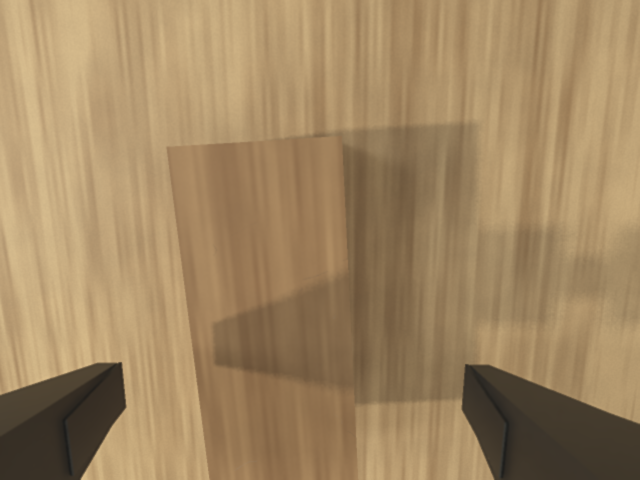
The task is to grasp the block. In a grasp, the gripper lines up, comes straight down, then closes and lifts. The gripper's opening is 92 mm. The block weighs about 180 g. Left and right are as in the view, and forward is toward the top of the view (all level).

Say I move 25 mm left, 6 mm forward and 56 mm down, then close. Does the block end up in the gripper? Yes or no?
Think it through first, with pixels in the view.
Open fingertips: (124, 295) and (354, 296)
Their height above the table: 16 mm
Way in: clear.
The fingers overlap it by 34 mm from their tips.
Width at the pads: 51 mm
Once gripped, the pads press on it head-on.
Weight: about 180 g
Center of mass: (278, 300), 2 mm horizontally from the middle of where it's gripped
The pads can hold that.
Answer: Yes
